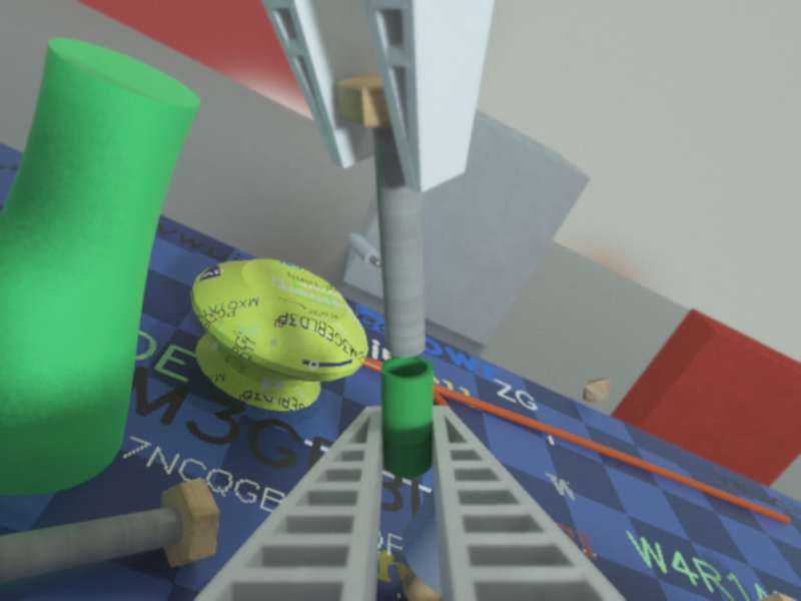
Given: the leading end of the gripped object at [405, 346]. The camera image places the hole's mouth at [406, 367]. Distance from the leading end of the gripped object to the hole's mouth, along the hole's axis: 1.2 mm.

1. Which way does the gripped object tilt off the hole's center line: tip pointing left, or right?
Right

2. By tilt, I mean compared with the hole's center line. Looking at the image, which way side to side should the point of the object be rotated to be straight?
Left

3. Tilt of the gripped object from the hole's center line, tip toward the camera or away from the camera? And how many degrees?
Away, 5°

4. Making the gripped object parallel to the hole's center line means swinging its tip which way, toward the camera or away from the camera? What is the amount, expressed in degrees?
Toward, 5°

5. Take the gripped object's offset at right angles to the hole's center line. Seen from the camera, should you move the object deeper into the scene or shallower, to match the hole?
Shallower

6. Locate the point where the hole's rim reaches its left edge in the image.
[386, 367]

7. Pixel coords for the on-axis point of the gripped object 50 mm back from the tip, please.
[397, 157]

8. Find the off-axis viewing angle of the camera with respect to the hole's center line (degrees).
61°

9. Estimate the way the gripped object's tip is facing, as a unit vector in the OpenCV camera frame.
[0.04, 0.88, 0.47]

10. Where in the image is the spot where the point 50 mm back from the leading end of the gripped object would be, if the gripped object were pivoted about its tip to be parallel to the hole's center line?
[403, 153]

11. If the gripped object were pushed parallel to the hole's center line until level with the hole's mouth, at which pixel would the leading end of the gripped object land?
[405, 350]
